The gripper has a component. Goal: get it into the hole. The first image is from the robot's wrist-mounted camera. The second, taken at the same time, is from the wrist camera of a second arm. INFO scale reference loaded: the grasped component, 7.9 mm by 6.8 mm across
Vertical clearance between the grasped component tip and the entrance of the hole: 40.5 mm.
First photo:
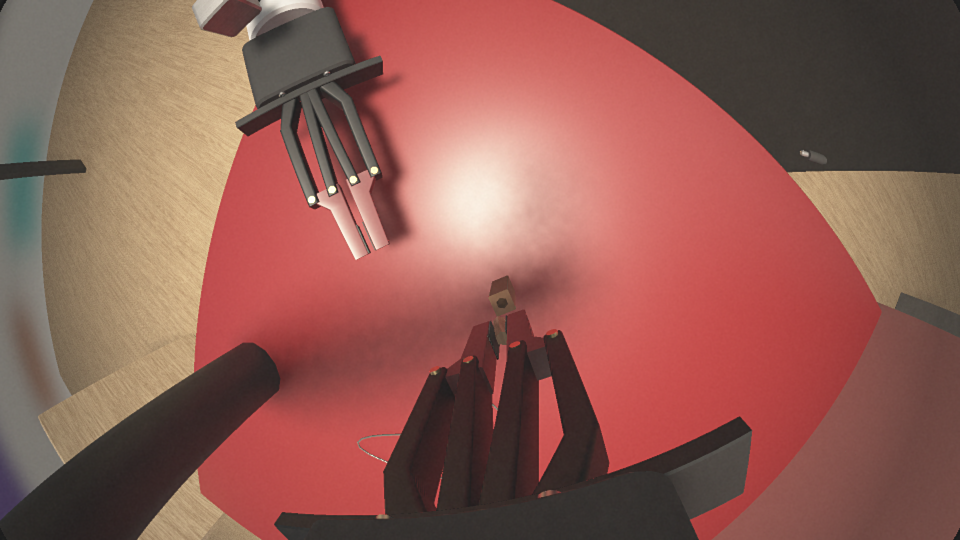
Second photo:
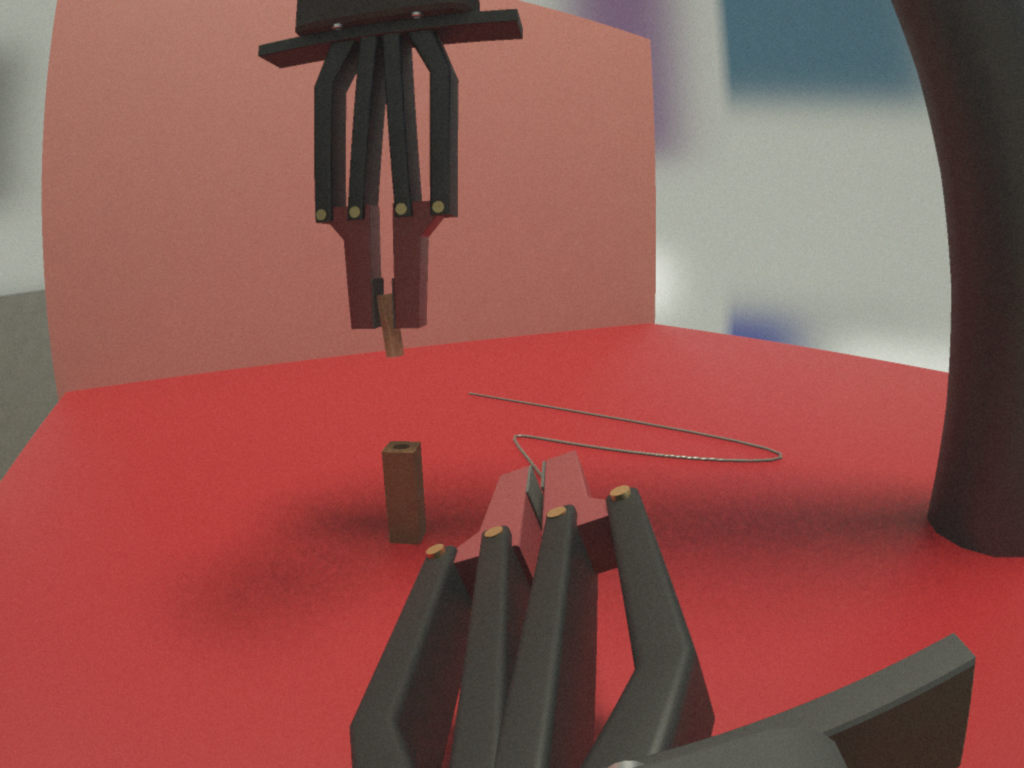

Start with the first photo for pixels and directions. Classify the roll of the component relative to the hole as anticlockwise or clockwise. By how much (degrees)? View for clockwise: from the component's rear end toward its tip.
3° clockwise

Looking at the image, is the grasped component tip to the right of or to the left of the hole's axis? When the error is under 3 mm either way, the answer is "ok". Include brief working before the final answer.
Tip at (499, 322), hole at (502, 303)
Gap along the axis ≈ 40.5 mm
Pushed straight in, it lands at (501, 301)
Its miss has a component of 0.7 px to the left
Scale that way ≈ 1.46 px/mm
Offset = 0.7 / 1.46 = 0.5 mm
So: ok

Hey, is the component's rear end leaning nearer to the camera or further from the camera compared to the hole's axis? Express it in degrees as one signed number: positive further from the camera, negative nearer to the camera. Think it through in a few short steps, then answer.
If it were straight, the component would be seen about 21° from end-on
It's seen about 18° from end-on
Its rear end leans 21 - 18 = 3° nearer to the camera, so its tip points further from the camera
So: -3

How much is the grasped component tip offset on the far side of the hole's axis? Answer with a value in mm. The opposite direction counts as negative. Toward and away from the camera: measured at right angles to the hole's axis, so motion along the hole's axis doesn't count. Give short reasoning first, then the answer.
The first photo: tip at (499, 322), hole at (502, 303)
The second photo: tip at (395, 356), hole at (401, 446)
Let g be the gap along the axis, d the offset away from the first photo's camera, and s the offset to the right in the first photo
s ≈ -0.4 mm
In the first photo it looks 11.1 mm out along the axis: 0.3 g + 0.96 d = 11.1
In the second photo it looks 38.1 mm out along the axis: 0.95 g + 0.23 d + 0.22 s = 38.1
Solving: g = 40.5 mm, d = -1.1 mm
So: -1.1

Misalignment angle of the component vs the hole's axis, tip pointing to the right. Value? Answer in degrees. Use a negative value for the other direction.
-6

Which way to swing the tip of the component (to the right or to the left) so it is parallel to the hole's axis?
right
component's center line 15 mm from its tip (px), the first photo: (501, 331)
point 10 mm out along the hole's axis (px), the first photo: (501, 307)
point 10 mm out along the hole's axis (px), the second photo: (400, 424)
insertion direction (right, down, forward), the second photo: [0.01, 0.98, 0.21]
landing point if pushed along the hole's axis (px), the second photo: (400, 447)

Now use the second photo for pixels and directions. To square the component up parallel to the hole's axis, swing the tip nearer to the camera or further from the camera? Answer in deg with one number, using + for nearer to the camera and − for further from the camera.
-2

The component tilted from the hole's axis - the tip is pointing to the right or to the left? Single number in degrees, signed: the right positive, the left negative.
+6

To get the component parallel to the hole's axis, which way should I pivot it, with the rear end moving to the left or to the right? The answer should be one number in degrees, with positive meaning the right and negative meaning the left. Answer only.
+6

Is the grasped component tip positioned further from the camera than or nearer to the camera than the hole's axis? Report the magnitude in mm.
1.0 mm nearer
